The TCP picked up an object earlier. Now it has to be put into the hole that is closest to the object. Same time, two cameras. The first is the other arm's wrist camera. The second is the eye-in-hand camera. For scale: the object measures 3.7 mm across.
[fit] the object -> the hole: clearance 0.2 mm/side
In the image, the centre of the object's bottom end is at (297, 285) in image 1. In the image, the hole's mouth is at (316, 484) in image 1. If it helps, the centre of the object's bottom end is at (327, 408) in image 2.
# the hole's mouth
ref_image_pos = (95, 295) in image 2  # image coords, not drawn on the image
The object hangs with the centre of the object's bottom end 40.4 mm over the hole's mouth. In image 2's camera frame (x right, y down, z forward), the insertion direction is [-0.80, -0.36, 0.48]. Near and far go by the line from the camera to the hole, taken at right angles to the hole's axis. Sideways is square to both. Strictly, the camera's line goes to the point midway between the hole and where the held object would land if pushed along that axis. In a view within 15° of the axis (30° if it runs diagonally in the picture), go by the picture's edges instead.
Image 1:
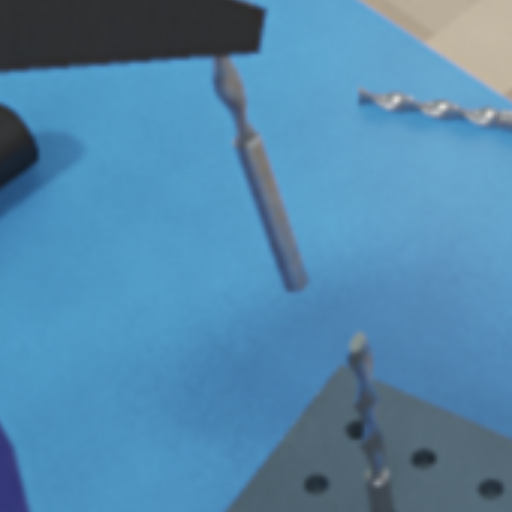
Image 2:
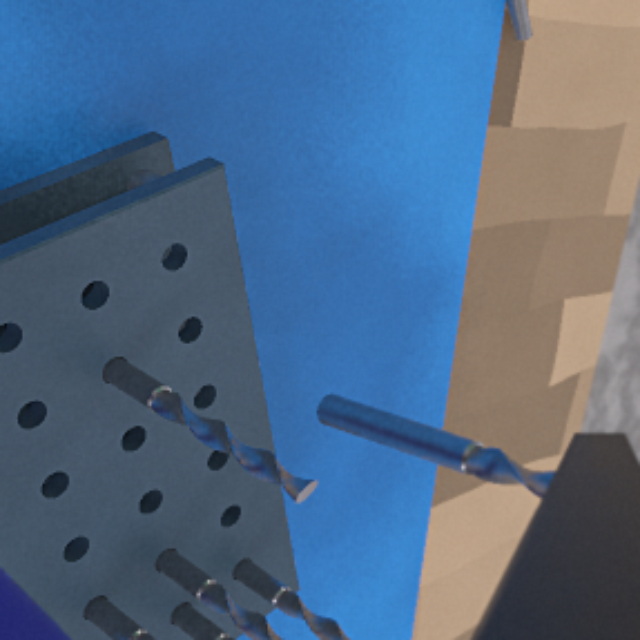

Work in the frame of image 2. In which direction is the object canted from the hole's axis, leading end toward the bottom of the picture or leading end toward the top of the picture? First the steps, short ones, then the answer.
Leading end at (327, 408)
30 mm back along its center line: (525, 476)
If it were straight, that would be at (524, 522)
The difference has a component of 39.5 px toward the top of the picture
At about 9.8 px/mm, that's 39.5 / 9.8 = 4.0 mm
Its rear end leans asin(4.0 / 30) = 8° that way, so its leading end points toward the bottom of the picture
=> Down

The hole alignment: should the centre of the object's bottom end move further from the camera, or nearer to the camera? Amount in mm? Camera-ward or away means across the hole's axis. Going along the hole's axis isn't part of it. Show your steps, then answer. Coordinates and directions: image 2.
Image 2: leading end at (327, 408), hole at (95, 295)
Image 1: leading end at (297, 285), hole at (316, 484)
Let g be the gap along the axis, d the offset away from image 2's camera, and s the offset downward in image 2
s ≈ -2.3 mm
In image 2 it looks 27.9 mm out along the axis: 0.64 g + 0.77 d + 0.01 s = 27.9
In image 1 it looks 2.8 mm across the axis (right is positive): 1.0 d - 0.09 s = 2.8
Solving: g = 40.5 mm, d = 2.6 mm
=> Nearer, 2.6 mm

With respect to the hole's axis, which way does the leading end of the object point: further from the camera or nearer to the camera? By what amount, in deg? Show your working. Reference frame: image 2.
If it were straight, the object would be seen about 51° from end-on
It's seen about 44° from end-on
Its rear end leans 51 - 44 = 7° nearer to the camera, so its leading end points further from the camera
=> Further, 7°
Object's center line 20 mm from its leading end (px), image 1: (253, 159)
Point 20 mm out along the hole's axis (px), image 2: (191, 352)
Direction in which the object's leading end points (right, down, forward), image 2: [-0.81, -0.19, 0.56]
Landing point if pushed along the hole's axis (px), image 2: (119, 288)
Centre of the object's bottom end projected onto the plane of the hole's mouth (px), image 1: (331, 470)
